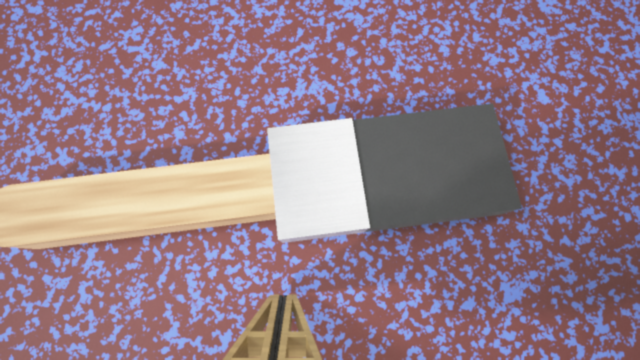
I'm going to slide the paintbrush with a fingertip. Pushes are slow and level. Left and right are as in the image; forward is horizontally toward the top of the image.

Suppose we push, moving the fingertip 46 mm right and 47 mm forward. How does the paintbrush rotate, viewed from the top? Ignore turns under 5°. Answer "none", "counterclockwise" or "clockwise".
counterclockwise

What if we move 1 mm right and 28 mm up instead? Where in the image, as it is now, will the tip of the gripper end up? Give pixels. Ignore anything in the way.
(274, 312)
